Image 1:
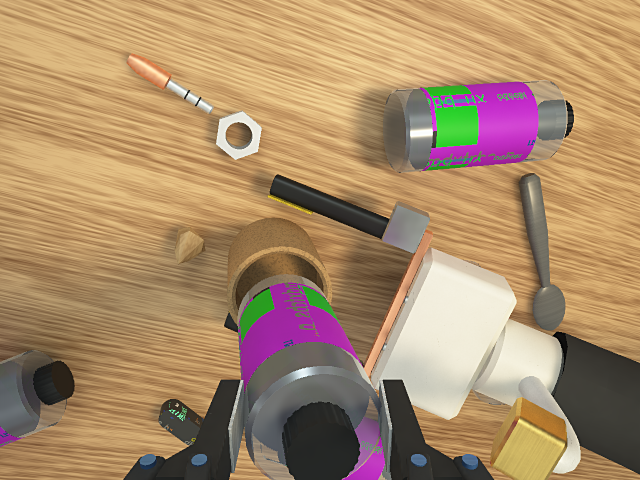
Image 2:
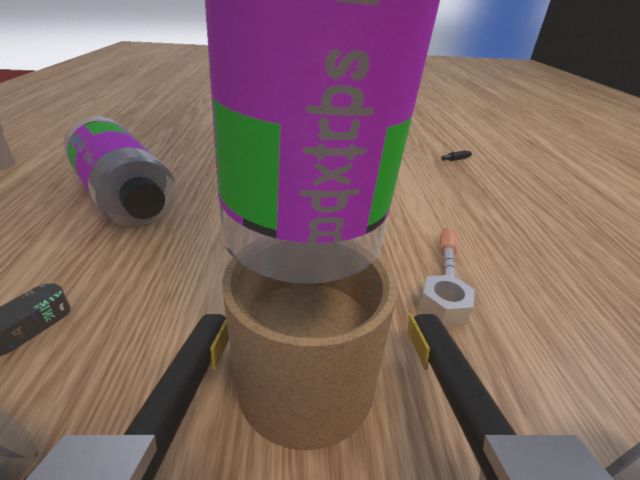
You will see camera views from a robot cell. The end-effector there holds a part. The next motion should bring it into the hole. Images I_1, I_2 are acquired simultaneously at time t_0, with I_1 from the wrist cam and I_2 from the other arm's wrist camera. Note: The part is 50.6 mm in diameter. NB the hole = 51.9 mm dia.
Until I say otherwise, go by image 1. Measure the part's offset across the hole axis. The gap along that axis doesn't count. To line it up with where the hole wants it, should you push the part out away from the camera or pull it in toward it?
Pull in
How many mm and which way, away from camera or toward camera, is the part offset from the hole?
3.6 mm away from the camera.
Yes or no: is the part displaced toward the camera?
No
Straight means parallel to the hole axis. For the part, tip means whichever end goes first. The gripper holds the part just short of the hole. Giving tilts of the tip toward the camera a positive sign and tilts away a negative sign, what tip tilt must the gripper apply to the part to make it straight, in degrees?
+2°
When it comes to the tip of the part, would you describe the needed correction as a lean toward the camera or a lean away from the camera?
Toward
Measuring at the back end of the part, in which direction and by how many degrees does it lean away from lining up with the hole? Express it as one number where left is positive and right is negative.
-2°
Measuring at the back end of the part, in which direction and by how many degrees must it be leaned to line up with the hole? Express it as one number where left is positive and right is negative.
+2°
